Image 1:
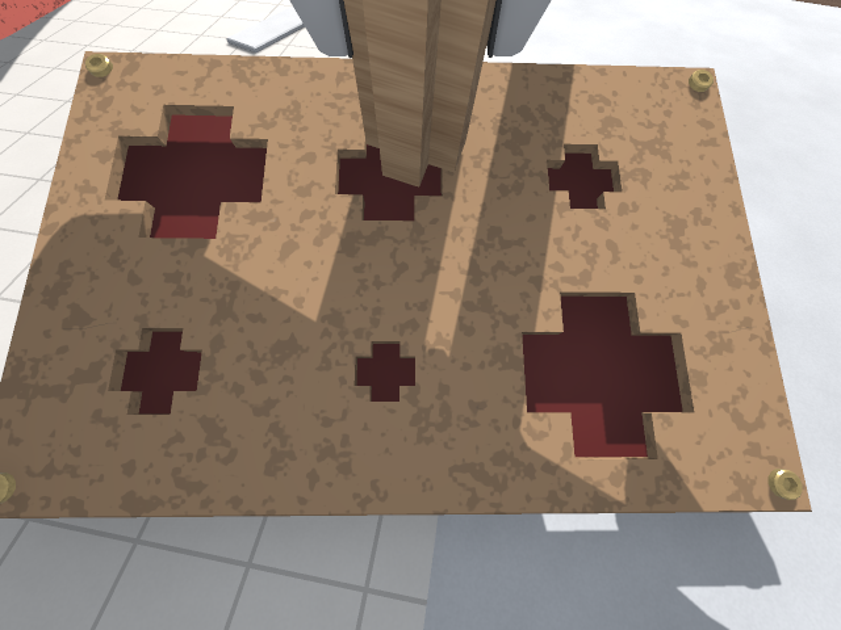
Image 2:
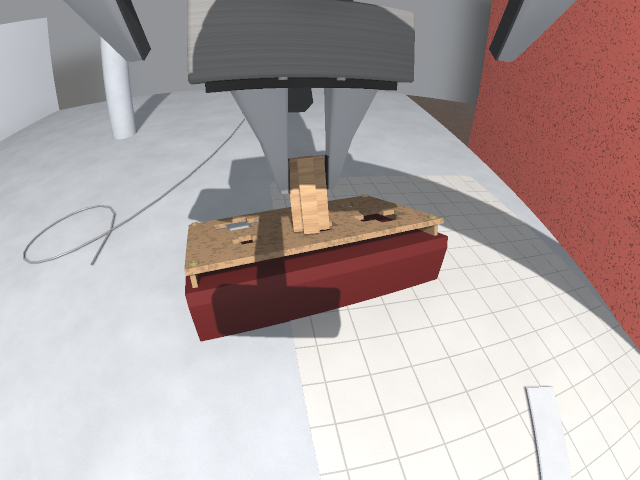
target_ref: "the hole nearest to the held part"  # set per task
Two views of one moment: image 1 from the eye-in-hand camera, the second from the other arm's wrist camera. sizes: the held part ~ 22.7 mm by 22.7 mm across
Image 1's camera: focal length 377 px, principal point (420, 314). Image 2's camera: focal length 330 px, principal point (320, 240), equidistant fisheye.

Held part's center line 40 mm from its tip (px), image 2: (306, 166)

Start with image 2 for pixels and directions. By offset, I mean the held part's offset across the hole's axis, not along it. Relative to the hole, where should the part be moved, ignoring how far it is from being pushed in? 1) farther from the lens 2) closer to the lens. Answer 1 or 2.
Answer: 1
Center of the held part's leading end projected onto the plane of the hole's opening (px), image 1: (416, 146)

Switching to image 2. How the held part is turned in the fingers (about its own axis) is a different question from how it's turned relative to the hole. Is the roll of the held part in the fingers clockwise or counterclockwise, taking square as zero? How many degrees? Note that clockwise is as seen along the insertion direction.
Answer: Clockwise, 19°
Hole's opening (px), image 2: (317, 226)

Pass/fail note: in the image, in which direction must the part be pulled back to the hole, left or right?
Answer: Right

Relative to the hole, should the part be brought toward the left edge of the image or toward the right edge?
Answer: It should be brought toward the right edge.
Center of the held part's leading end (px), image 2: (311, 228)
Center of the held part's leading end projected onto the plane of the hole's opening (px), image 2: (311, 230)
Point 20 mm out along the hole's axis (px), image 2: (314, 197)
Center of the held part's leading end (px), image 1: (416, 142)
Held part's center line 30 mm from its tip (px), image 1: (419, 22)

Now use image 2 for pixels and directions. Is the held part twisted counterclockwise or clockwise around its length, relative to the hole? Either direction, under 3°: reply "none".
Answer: Clockwise
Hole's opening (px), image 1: (389, 172)
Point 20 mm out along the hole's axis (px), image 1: (384, 110)
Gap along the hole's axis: 0.0014 m
